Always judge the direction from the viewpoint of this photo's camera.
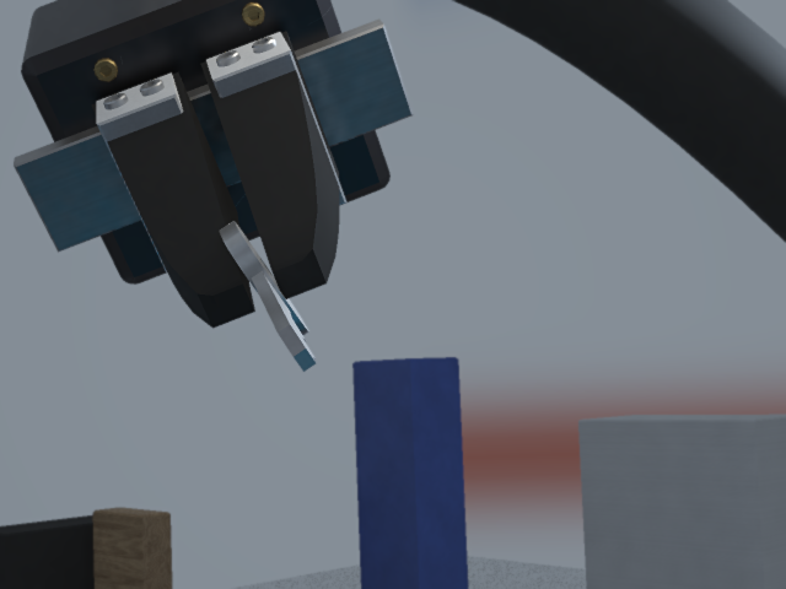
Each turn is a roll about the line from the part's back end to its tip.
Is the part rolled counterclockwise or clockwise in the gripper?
counterclockwise
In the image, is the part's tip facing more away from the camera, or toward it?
toward
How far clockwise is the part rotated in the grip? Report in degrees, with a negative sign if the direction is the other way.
-12
